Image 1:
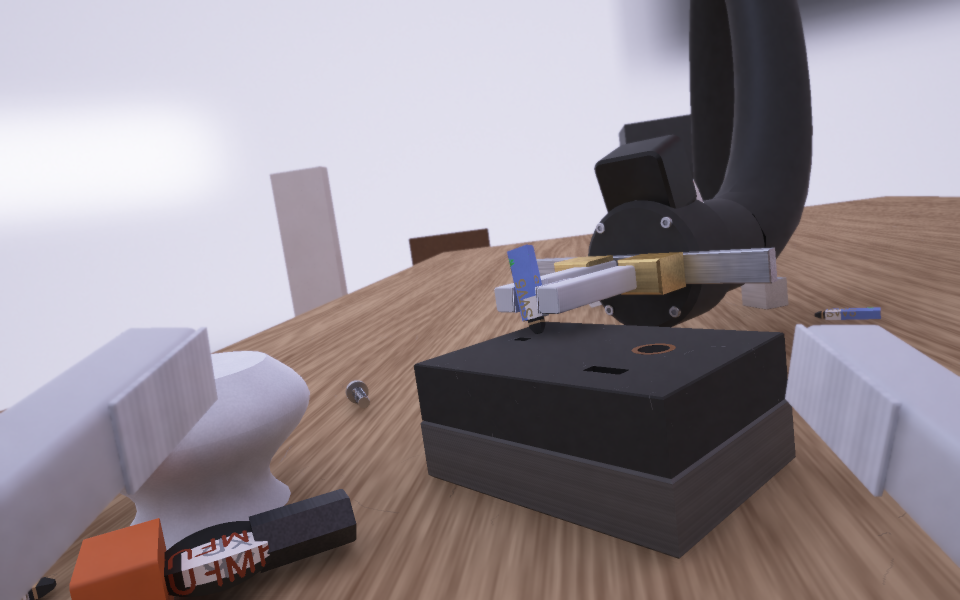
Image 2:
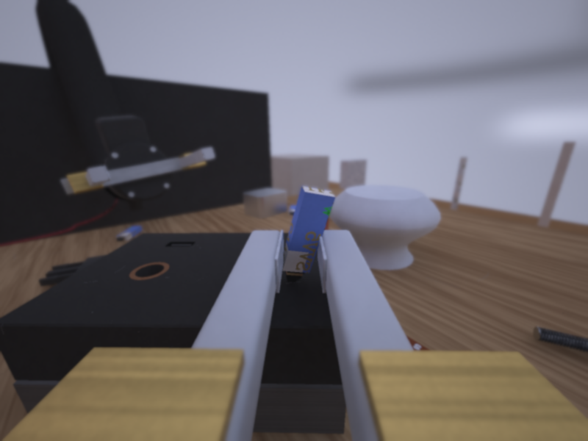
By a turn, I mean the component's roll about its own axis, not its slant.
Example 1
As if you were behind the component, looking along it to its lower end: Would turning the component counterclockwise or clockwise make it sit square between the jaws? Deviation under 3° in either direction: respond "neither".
Clockwise

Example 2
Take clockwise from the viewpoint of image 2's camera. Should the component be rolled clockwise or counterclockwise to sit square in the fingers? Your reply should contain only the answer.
Clockwise

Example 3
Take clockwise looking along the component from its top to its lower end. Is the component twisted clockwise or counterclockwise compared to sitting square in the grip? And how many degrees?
11° counterclockwise

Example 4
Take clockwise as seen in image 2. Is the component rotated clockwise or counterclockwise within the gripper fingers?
Counterclockwise
